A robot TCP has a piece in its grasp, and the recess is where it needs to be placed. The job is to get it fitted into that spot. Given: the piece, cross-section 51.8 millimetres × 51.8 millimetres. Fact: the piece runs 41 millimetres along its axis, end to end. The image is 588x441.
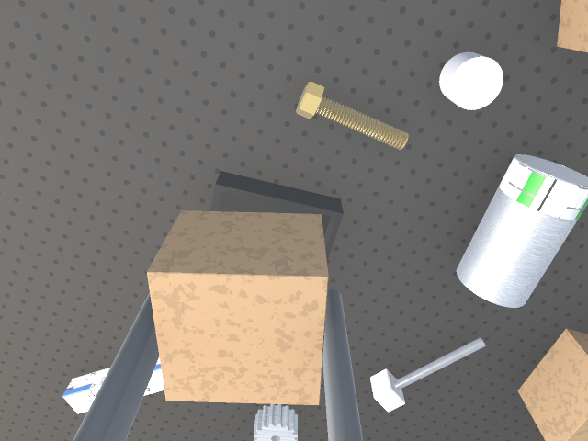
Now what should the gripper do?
Turn the piece 13° clockwise, as seen from its tail end. Shift the piece 4.6 mm right and 10.0 mm away from the camera. Then push it straight in.
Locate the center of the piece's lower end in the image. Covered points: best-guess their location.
(252, 270)
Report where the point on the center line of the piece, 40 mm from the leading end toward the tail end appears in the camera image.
(240, 341)
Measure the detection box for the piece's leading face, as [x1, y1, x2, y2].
[181, 210, 321, 324]
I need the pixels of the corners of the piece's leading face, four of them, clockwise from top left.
(181, 210), (321, 213), (315, 324), (192, 320)
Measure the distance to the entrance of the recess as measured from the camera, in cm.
20.3 cm
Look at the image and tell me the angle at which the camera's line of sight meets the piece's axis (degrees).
34°
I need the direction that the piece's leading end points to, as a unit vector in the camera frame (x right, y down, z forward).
[0.02, -0.44, 0.90]
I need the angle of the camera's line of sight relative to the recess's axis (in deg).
33°
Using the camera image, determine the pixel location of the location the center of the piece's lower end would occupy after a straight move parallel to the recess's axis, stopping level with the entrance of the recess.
(258, 233)
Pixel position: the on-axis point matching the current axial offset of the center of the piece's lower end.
(261, 292)
